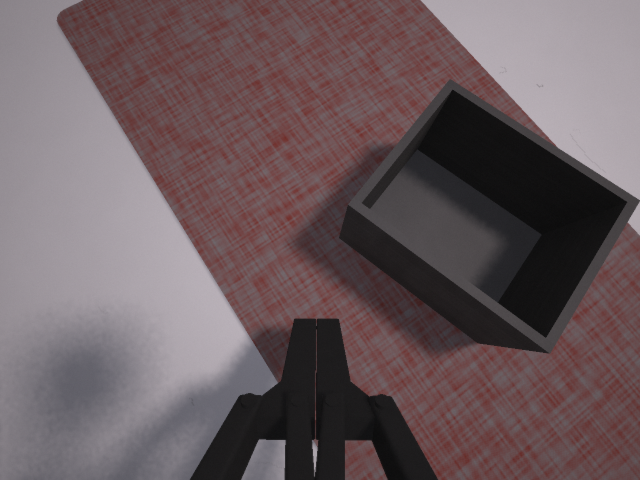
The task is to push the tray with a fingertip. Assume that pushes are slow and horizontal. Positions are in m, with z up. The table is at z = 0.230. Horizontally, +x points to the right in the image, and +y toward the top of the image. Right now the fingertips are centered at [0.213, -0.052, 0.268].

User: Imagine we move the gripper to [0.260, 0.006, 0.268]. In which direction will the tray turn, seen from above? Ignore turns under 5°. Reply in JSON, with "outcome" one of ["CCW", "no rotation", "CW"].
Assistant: {"outcome": "CW"}

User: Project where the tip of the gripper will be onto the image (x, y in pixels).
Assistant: [413, 202]

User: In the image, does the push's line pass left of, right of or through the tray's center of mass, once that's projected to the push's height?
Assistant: Left of it
